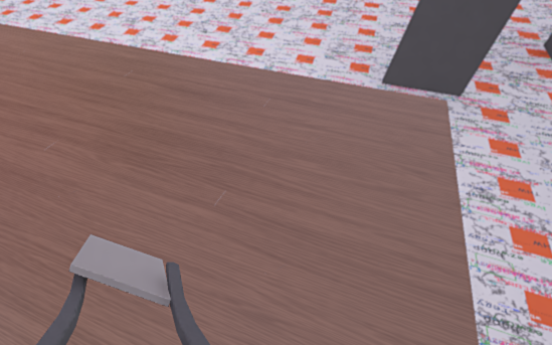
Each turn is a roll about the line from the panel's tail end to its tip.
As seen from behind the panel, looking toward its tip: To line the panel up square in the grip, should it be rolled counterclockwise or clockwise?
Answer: Counterclockwise
